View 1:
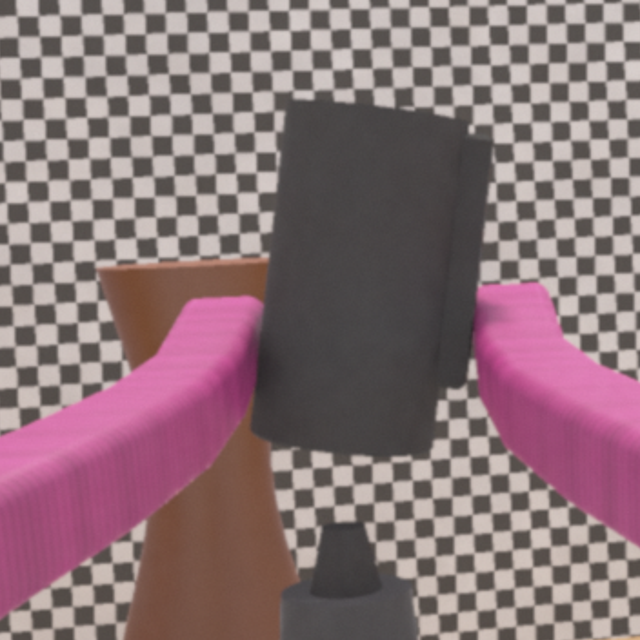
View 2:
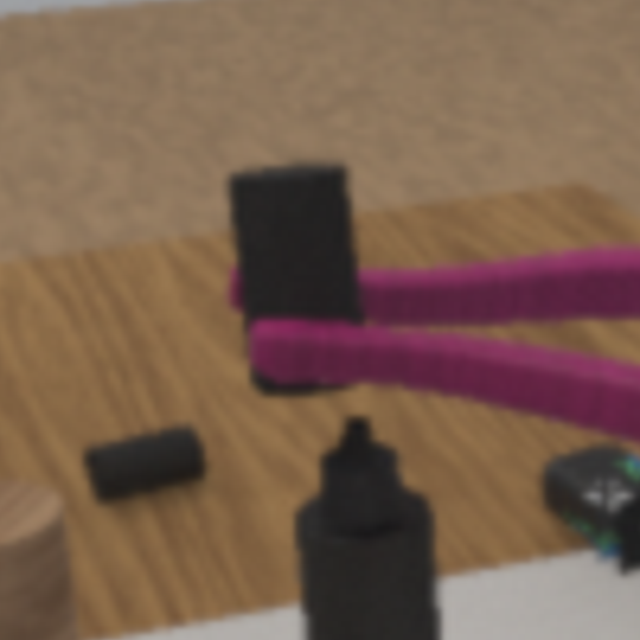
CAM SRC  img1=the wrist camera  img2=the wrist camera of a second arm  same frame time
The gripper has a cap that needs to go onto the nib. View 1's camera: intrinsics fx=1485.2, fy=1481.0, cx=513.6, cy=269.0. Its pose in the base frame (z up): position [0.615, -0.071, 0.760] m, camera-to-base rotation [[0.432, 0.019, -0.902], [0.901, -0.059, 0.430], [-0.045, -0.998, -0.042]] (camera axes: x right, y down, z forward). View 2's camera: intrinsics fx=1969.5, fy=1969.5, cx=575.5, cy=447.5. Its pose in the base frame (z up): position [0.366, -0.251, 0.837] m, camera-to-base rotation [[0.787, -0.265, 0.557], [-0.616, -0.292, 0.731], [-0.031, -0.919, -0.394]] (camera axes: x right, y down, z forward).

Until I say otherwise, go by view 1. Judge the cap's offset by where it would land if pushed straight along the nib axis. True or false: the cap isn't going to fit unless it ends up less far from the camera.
True

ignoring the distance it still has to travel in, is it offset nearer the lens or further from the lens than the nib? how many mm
further from the lens, 5.7 mm

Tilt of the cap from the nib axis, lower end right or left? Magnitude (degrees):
Left, 9°
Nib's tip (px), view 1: (343, 525)
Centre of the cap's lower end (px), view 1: (341, 440)
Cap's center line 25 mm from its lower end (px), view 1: (373, 159)
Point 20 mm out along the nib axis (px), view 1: (331, 290)
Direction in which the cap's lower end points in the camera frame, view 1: [-0.11, 0.99, 0.03]
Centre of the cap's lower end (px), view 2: (311, 383)
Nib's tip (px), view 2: (356, 421)
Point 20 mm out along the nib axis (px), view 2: (345, 284)
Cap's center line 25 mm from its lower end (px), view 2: (290, 202)
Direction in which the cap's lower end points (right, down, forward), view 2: [0.08, 0.96, 0.25]
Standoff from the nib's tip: 6.4 mm
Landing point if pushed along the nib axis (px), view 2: (315, 426)
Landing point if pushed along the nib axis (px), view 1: (345, 512)

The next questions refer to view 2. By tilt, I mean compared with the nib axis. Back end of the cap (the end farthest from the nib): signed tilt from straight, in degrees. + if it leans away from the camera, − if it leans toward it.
9°
